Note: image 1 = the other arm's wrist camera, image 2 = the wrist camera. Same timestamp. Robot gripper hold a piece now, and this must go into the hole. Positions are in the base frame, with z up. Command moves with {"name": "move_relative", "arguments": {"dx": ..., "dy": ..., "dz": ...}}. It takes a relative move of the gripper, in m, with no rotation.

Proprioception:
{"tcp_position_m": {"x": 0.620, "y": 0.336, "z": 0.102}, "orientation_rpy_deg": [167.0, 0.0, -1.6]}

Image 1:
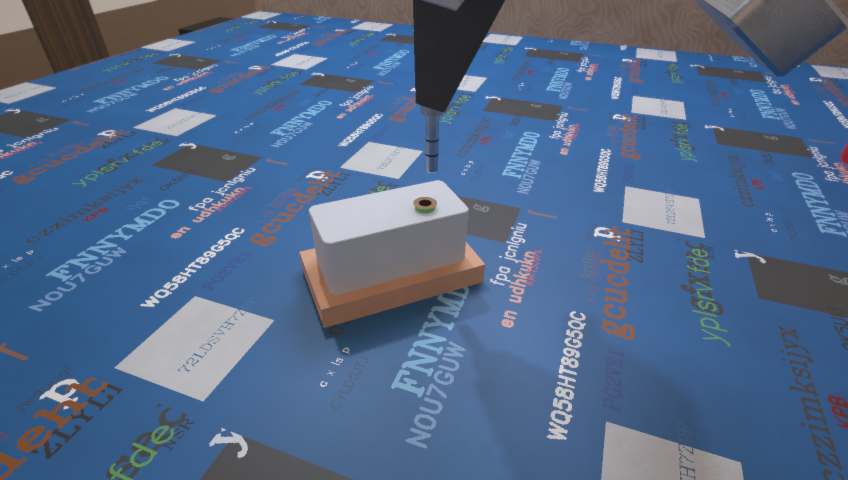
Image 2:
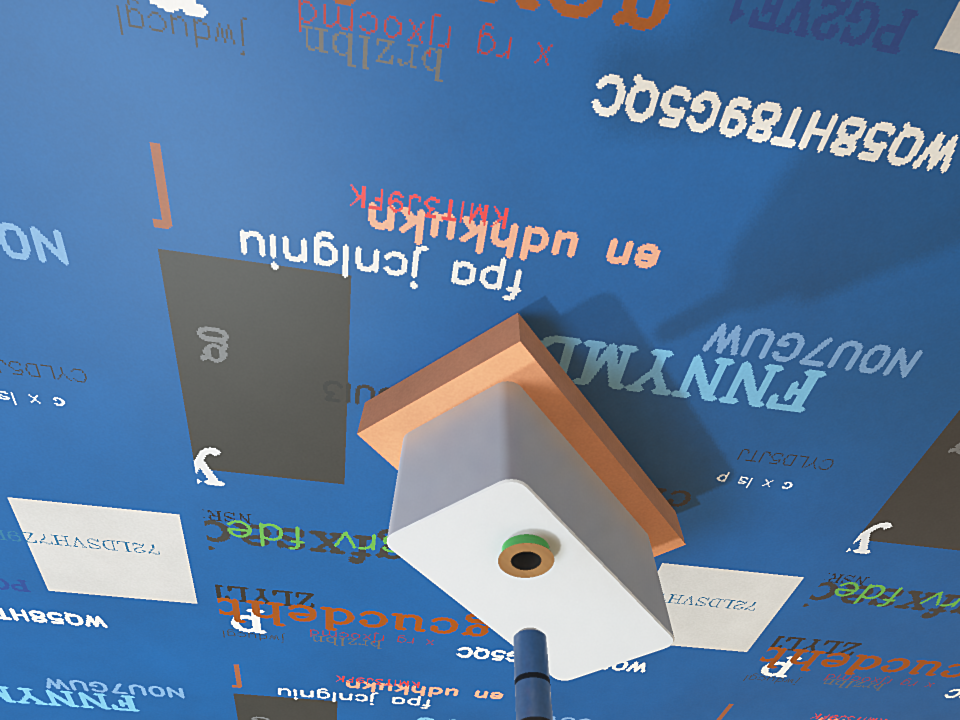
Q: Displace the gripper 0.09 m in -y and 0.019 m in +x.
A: {"name": "move_relative", "arguments": {"dx": 0.019, "dy": -0.090, "dz": 0.000}}

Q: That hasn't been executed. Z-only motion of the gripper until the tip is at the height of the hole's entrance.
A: {"name": "move_relative", "arguments": {"dx": 0.000, "dy": 0.000, "dz": -0.019}}
